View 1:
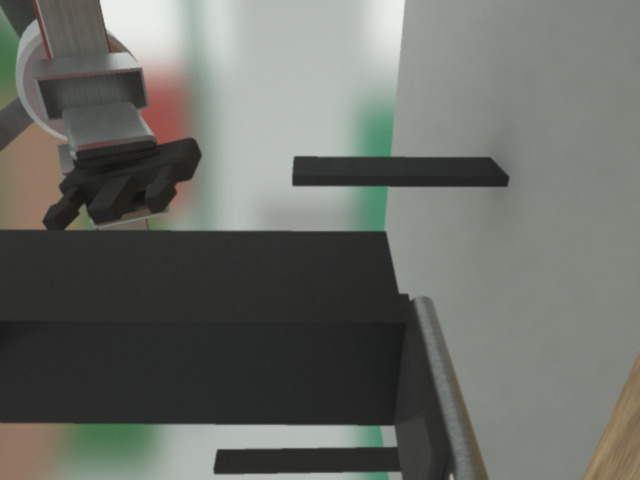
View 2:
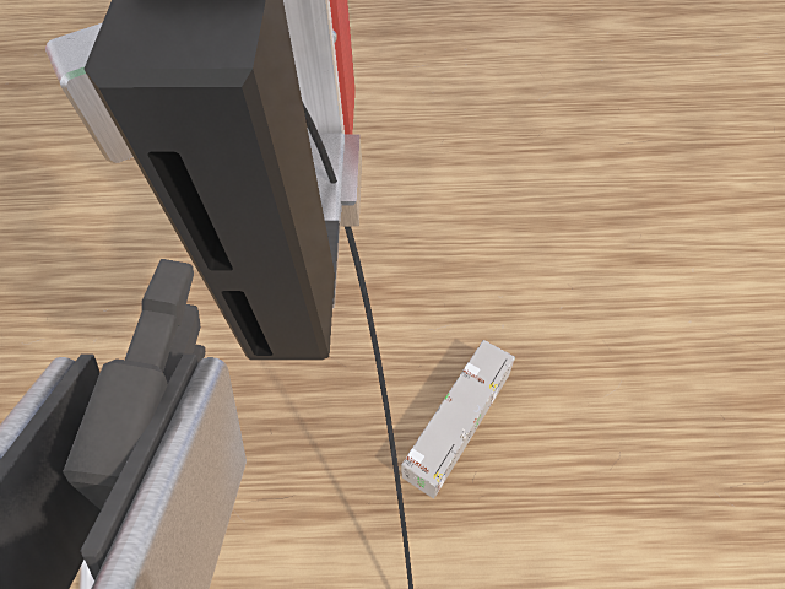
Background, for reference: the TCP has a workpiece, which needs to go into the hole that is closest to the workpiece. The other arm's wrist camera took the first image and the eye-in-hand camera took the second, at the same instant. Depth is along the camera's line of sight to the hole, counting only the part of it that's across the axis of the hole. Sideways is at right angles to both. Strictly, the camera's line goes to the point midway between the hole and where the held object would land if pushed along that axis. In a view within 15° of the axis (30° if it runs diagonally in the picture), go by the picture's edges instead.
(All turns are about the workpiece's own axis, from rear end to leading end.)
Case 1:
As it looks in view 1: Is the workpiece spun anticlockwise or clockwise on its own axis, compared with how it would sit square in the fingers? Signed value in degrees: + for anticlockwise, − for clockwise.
13
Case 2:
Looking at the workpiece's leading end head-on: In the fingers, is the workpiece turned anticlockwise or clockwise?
Anticlockwise
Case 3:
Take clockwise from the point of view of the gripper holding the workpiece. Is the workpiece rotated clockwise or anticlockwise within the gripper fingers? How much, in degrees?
Clockwise, 13 degrees
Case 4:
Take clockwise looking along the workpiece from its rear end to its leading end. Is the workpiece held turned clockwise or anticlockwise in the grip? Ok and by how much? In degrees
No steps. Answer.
Clockwise, 13 degrees
